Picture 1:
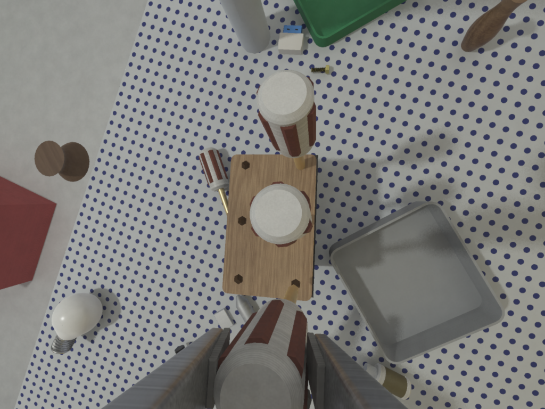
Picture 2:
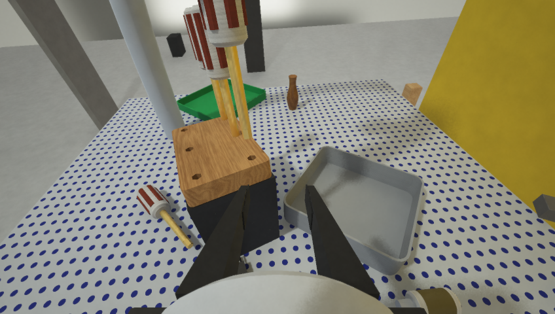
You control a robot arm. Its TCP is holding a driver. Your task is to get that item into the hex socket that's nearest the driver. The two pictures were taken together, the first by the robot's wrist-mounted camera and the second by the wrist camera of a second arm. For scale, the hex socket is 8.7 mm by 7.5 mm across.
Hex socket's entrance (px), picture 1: [295, 284]
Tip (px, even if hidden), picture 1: [293, 289]
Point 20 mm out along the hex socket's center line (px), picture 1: [293, 289]
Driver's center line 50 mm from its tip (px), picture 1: [286, 310]
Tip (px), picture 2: [247, 137]
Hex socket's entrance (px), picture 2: [251, 157]
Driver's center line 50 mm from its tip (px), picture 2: [236, 76]
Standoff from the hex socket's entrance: 20.9 mm
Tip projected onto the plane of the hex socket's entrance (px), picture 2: [251, 157]
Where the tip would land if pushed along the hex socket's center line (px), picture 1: [295, 284]
